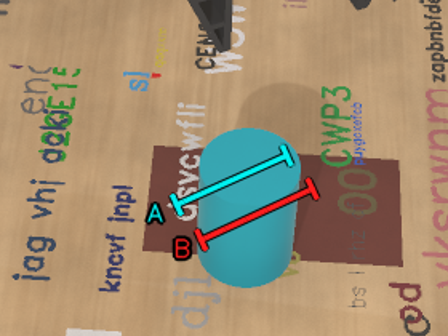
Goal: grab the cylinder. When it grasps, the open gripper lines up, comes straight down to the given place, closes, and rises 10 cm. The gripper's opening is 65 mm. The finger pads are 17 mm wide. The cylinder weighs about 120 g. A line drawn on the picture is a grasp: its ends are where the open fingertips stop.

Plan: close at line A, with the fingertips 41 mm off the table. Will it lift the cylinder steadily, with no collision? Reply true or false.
true
